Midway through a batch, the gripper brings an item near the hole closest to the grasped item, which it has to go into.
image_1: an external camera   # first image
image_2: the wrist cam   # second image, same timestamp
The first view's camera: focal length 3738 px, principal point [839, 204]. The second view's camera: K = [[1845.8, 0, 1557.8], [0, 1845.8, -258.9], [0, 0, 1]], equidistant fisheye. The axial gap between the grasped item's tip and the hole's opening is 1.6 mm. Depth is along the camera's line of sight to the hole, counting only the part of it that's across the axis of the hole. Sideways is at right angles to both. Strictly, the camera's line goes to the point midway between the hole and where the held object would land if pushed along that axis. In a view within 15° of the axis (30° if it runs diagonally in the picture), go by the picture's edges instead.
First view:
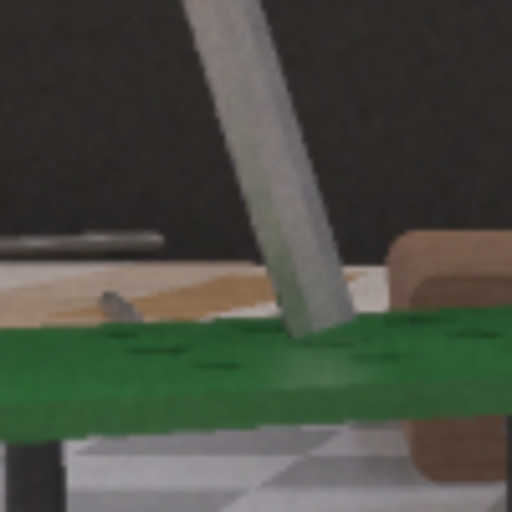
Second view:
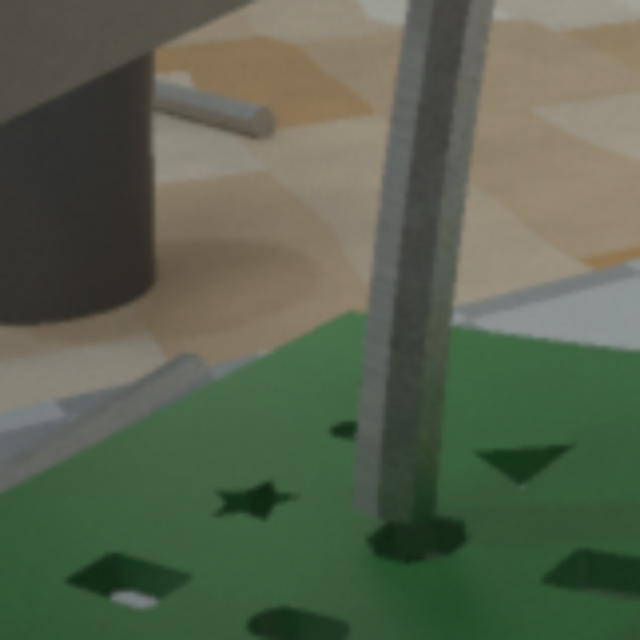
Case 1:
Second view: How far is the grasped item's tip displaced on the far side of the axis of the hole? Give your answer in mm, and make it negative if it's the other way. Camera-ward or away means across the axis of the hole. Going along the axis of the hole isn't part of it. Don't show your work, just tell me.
2.3
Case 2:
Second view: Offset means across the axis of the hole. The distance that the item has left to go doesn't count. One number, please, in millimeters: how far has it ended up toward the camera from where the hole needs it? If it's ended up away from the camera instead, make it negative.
-2.3 mm
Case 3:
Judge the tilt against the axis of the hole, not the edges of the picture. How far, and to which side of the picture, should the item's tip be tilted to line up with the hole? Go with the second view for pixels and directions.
15° to the right
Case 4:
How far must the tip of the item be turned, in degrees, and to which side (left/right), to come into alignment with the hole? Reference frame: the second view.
15 degrees, right
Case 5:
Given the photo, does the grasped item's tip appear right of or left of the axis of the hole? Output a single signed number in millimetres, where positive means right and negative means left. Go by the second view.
-1.5
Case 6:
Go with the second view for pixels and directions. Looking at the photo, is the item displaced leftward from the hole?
Yes
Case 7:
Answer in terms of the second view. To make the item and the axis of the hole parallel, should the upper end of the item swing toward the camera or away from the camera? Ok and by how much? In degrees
toward, 6 degrees
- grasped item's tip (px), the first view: [322, 328]
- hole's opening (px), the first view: [322, 342]
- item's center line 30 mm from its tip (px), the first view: [228, 24]
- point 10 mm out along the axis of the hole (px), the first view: [320, 237]
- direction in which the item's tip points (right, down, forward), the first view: [0.29, 0.96, 0.04]
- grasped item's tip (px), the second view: [393, 509]
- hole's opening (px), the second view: [418, 537]
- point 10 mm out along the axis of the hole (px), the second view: [393, 413]
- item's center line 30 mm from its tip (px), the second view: [433, 116]
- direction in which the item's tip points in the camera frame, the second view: [-0.13, 0.97, -0.21]
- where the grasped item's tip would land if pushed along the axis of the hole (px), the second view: [397, 528]
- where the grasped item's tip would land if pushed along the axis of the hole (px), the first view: [322, 345]
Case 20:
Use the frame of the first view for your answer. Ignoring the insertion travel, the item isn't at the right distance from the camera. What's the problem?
It's too close to the camera.
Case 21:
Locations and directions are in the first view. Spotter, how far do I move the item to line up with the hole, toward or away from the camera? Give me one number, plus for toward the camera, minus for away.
-2.7 mm
